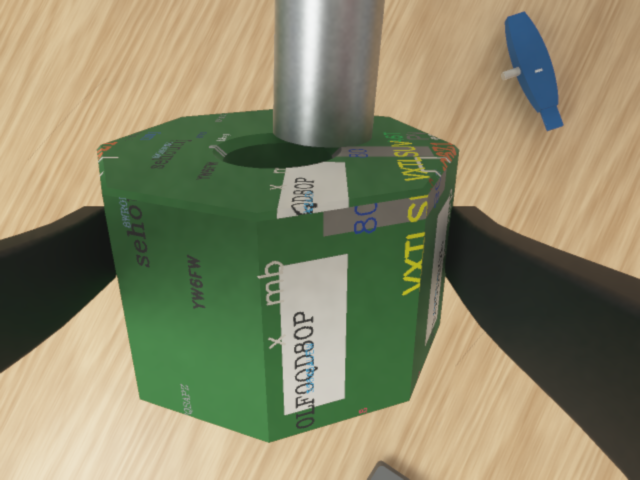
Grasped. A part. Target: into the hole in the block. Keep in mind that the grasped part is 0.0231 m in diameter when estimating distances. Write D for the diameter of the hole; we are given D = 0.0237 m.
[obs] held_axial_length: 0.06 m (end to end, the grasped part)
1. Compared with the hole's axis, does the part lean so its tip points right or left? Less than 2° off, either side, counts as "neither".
Left
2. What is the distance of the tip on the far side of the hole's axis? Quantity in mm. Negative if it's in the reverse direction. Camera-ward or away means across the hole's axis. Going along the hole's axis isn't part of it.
10
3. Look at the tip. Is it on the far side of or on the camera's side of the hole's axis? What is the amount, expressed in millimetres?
10 mm to the far side
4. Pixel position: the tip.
[322, 132]
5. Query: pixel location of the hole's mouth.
[277, 148]
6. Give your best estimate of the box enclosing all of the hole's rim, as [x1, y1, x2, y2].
[222, 134, 331, 165]
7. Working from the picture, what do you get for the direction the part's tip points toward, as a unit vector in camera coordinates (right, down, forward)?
[-0.05, 0.90, 0.44]
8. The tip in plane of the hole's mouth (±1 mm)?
Yes
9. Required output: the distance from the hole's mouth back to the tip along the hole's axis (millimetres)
1
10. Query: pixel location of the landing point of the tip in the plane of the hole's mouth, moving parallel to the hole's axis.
[322, 136]
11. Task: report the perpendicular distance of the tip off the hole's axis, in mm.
14
